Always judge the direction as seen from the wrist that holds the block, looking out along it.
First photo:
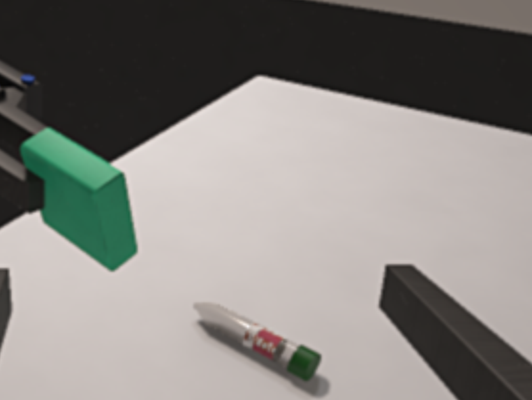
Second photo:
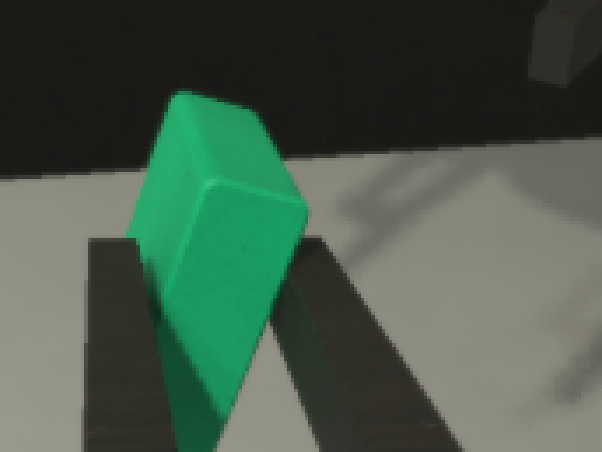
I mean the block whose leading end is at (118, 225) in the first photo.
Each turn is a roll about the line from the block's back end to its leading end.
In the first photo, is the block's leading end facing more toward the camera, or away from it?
Toward
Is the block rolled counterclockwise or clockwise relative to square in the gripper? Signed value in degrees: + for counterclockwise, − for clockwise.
-17
